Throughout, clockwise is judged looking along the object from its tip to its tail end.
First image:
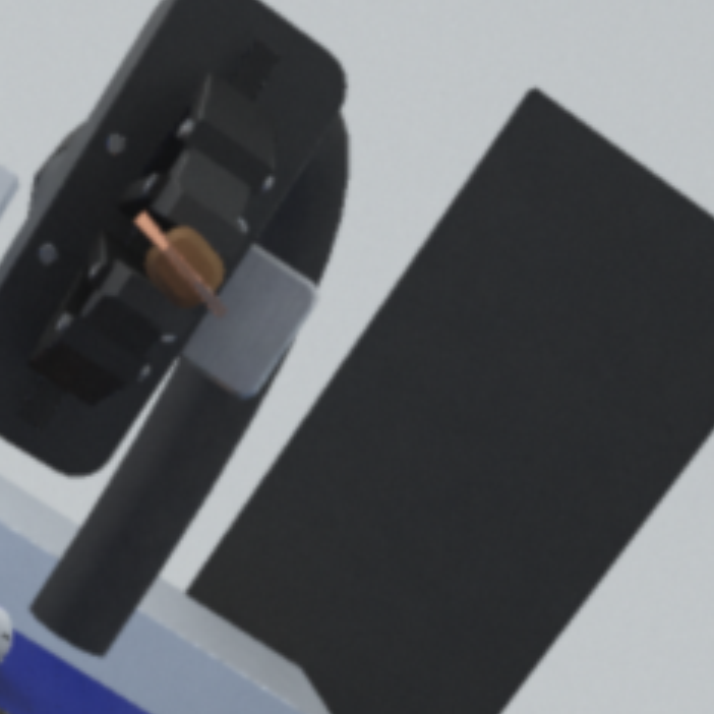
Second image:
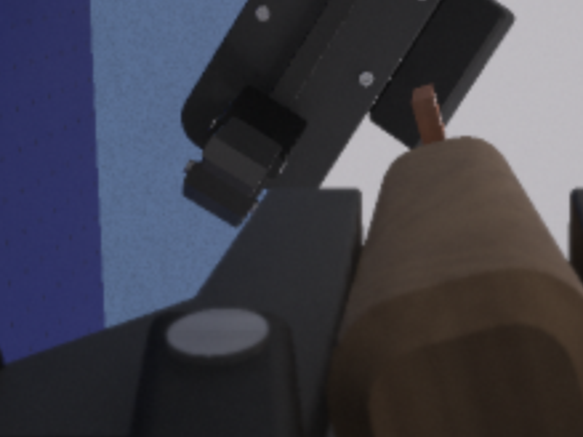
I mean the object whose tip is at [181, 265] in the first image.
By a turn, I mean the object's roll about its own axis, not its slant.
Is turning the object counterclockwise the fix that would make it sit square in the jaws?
yes
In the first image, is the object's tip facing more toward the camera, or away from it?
toward
